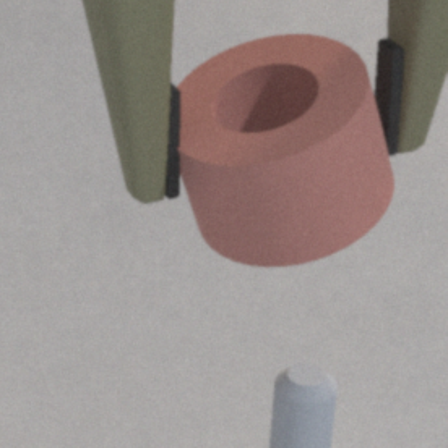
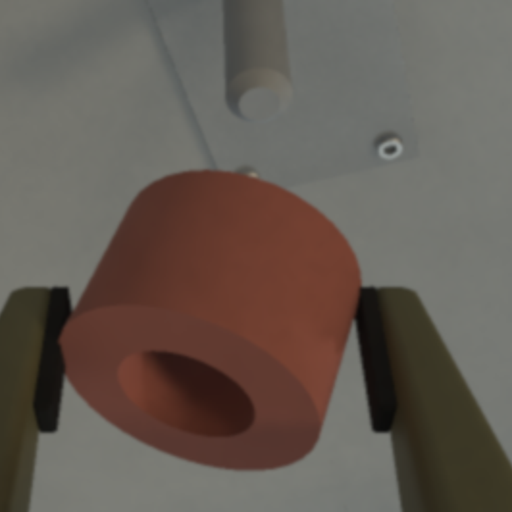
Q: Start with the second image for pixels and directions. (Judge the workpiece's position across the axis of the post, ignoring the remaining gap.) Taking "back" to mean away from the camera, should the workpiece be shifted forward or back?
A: back
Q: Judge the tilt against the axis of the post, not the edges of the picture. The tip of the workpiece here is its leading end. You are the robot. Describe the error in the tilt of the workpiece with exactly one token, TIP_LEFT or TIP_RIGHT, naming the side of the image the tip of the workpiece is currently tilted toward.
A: TIP_RIGHT
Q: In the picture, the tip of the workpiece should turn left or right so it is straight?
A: left
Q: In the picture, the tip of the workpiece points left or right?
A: right
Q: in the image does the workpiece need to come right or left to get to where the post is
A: right
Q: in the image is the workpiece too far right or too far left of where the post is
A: too far left
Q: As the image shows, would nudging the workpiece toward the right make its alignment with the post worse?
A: No
